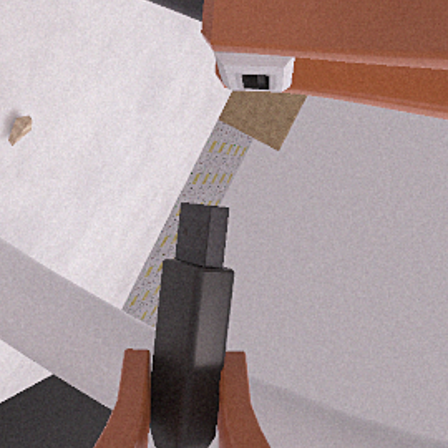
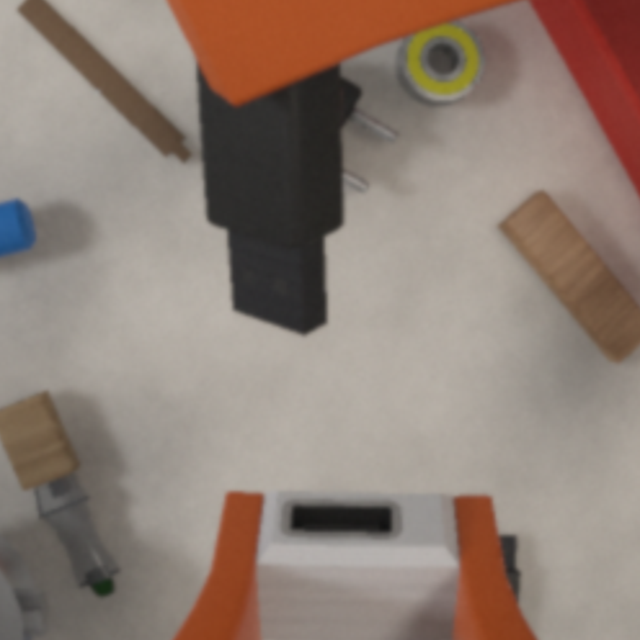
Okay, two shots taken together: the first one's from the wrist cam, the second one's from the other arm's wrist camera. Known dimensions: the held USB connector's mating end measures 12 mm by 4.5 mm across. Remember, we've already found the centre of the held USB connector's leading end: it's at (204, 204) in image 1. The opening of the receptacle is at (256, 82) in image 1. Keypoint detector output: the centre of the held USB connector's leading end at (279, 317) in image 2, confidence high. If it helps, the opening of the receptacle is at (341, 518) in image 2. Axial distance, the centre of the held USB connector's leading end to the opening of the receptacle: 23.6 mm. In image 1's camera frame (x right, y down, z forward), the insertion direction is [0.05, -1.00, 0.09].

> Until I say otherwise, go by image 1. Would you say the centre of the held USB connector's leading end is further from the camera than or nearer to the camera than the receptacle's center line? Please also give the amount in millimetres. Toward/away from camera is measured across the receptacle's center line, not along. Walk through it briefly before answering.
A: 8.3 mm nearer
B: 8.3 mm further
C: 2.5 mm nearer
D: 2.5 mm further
Image 1: tip at (204, 204), receptacle at (256, 82)
Image 2: tip at (279, 317), receptacle at (341, 518)
Let g be the gap along the axis, d the offset away from image 1's camera, and s the offset to the right in image 1
s ≈ -9.1 mm
In image 1 it looks 24.8 mm out along the axis: 0.98 g + 0.22 d + 0.01 s = 24.8
In image 2 it looks -7.6 mm across the axis (right is positive): -1.0 d - 0.08 s = -7.6
Solving: g = 23.5 mm, d = 8.3 mm
Answer: B
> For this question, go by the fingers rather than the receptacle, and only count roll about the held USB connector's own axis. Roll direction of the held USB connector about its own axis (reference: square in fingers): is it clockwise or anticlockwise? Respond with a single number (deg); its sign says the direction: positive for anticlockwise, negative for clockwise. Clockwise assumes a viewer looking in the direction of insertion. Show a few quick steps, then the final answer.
Across its tip, its midline runs from (194, 203) to (213, 205)
Square in the fingers, that would run from (193, 203) to (215, 205)
So it's rolled about 30° clockwise
Answer: -30
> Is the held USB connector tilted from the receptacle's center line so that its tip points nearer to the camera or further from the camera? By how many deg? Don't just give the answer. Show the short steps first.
If it were straight, the held USB connector would be seen about 88° from end-on
It's seen about 90° from end-on
Its rear end leans 90 - 88 = 2° further from the camera, so its tip points nearer to the camera
Answer: nearer, 2°
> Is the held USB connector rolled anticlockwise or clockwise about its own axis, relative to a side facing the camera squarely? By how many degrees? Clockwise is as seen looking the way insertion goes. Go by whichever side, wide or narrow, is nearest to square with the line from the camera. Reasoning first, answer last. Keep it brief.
Across its tip, its midline runs from (194, 203) to (213, 205)
Square to the camera, that would run from (193, 203) to (215, 205)
So it's rolled about 32° clockwise
Answer: clockwise, 32°
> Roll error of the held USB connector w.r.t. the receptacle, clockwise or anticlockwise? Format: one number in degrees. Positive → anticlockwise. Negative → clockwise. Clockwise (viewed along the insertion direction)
-37
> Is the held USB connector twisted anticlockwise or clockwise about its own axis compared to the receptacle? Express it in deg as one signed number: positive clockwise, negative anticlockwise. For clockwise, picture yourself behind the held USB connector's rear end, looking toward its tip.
37
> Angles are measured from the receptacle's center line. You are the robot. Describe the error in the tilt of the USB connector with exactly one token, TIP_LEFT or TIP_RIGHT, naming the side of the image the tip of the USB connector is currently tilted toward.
TIP_RIGHT
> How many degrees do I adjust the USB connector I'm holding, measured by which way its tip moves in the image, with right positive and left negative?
-3°
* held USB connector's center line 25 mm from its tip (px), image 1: (191, 326)
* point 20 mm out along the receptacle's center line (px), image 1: (252, 186)
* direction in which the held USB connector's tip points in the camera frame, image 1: [0.11, -0.99, 0.04]
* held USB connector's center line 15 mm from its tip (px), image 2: (273, 201)
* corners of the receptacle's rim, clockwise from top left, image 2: (291, 504), (392, 506), (392, 533), (289, 531)
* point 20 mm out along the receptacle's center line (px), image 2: (341, 387)
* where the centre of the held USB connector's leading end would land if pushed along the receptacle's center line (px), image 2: (284, 470)
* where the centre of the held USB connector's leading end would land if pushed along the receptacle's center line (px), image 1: (209, 89)
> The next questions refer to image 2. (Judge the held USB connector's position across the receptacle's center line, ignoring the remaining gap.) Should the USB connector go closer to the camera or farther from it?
Closer
